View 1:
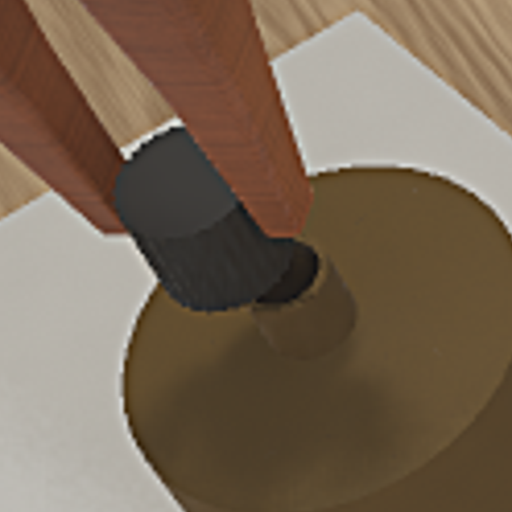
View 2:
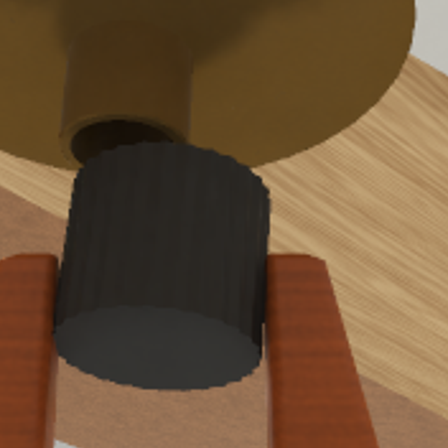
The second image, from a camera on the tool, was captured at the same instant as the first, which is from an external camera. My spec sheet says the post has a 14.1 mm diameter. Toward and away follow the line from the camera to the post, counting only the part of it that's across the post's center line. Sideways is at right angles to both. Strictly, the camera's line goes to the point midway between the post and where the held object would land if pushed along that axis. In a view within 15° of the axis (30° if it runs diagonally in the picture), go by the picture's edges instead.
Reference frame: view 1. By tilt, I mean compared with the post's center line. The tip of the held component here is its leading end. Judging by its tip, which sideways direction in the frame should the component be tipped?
Right

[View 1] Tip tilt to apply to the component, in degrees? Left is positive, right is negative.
-2°

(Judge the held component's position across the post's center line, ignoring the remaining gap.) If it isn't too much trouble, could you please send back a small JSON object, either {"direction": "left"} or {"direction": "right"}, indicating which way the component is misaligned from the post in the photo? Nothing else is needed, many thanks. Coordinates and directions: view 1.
{"direction": "left"}

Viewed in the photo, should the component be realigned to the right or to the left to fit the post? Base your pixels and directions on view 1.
Right

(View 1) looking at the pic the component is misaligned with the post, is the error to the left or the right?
to the left

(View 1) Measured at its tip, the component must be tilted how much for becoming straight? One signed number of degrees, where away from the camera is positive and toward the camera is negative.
-2°

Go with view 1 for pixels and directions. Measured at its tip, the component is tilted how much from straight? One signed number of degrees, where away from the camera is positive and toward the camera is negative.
+2°

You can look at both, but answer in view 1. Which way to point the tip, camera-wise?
Toward the camera.
